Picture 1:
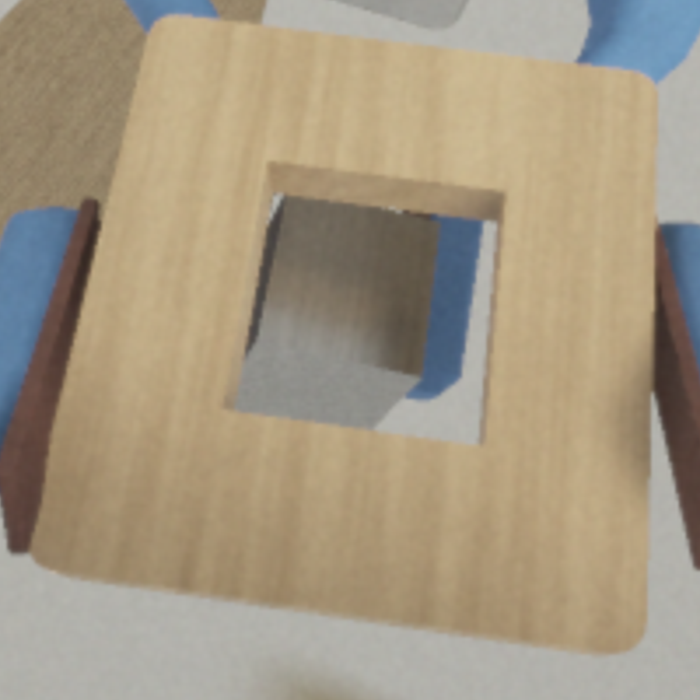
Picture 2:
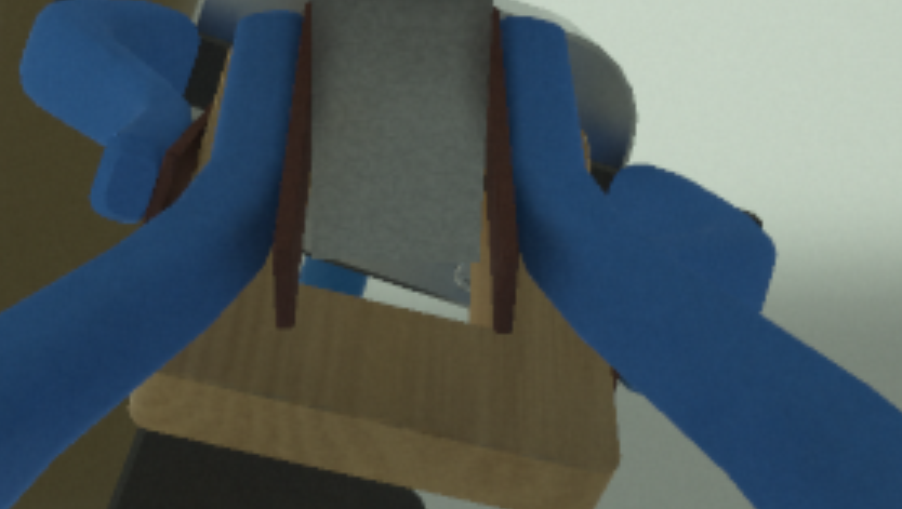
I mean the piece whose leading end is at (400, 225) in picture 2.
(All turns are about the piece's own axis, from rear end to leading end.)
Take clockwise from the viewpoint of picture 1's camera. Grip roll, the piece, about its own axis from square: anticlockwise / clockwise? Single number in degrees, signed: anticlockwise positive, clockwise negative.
-6
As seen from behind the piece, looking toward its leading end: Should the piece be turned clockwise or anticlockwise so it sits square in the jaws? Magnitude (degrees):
6° anticlockwise
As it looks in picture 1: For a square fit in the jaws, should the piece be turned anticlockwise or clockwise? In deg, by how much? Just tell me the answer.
6° anticlockwise
